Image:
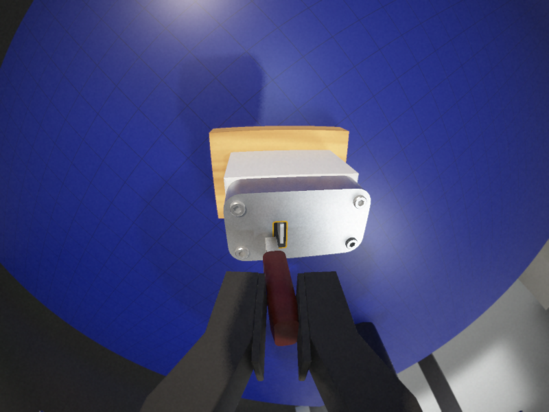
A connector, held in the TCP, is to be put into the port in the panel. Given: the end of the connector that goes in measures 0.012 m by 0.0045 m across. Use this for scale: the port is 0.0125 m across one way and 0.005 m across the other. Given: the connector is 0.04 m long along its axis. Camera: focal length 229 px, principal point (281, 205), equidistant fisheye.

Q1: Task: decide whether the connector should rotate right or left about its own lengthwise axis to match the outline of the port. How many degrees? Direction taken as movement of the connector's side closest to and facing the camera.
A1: right, 0.8°
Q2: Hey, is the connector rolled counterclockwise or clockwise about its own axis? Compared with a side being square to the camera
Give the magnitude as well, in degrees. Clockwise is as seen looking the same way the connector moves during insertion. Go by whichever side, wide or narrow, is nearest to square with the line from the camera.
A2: clockwise, 5.7°
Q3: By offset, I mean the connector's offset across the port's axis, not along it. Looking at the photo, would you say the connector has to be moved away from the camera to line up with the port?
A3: No
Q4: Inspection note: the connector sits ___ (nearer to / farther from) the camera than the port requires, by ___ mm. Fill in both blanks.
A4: Farther from, 6 mm
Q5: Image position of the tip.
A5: (271, 248)
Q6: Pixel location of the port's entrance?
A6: (280, 235)
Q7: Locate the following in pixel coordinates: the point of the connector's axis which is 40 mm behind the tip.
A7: (286, 333)
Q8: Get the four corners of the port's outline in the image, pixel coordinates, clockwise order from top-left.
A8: (273, 222), (286, 221), (285, 246), (273, 247)
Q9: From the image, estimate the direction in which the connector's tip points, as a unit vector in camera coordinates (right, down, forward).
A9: [-0.14, -0.47, 0.87]
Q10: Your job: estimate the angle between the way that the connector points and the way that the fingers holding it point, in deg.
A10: 8.6°
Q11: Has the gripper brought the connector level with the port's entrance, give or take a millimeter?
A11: yes
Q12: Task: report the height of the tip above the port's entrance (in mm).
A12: 0 mm
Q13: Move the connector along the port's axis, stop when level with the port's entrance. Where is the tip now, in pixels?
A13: (271, 248)
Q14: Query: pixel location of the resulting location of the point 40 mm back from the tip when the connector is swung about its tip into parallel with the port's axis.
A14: (284, 333)
